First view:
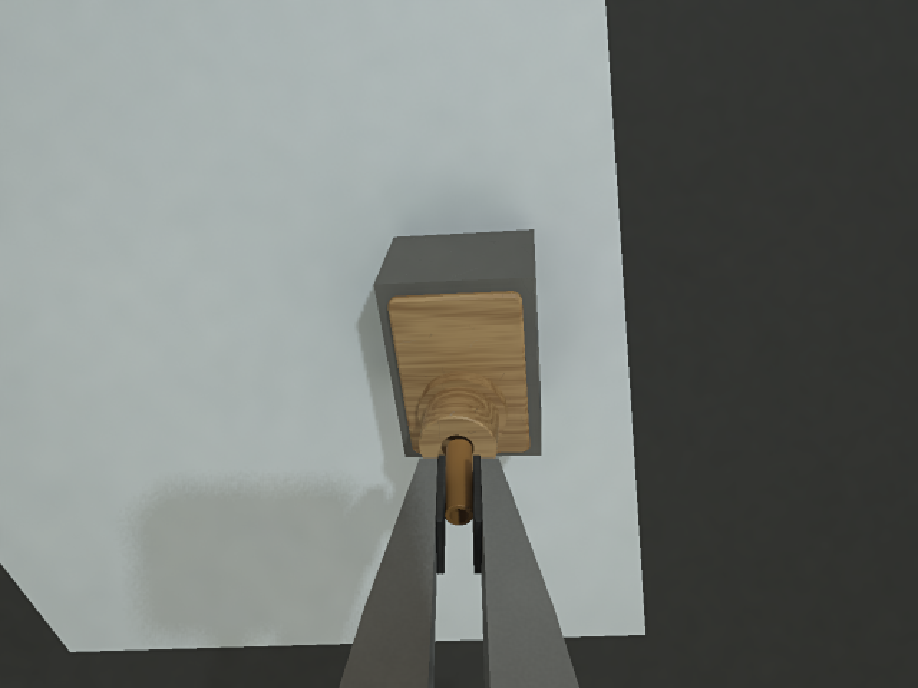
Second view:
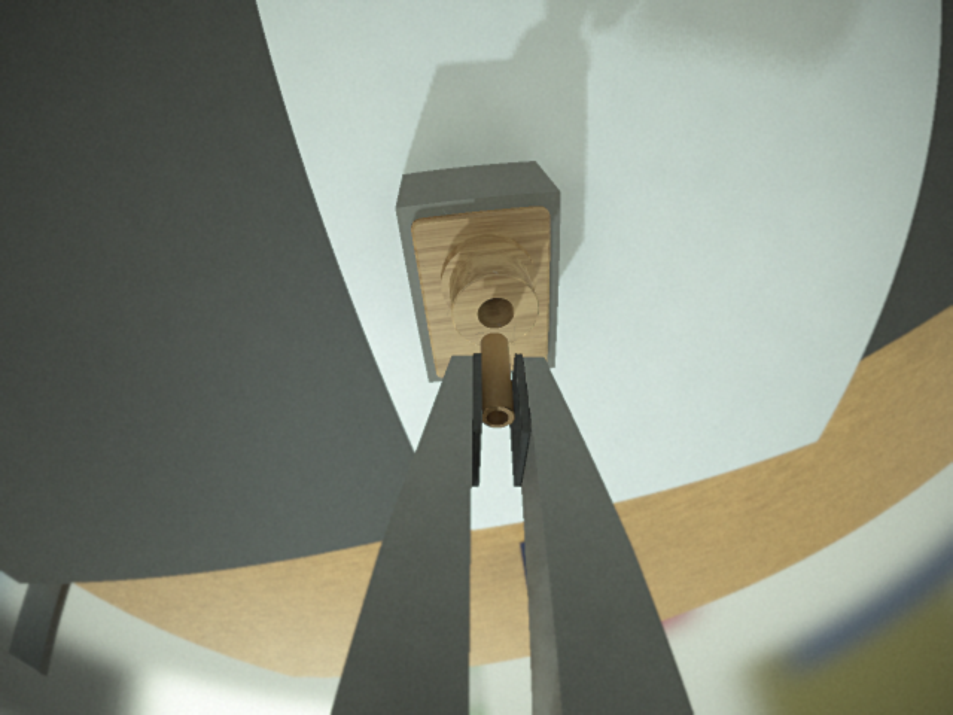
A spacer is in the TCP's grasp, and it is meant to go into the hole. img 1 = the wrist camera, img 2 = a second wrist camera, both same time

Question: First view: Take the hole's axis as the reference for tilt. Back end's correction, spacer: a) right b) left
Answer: b

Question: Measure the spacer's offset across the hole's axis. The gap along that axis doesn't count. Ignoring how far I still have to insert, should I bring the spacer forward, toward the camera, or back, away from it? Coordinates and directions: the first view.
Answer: I should bring it back.
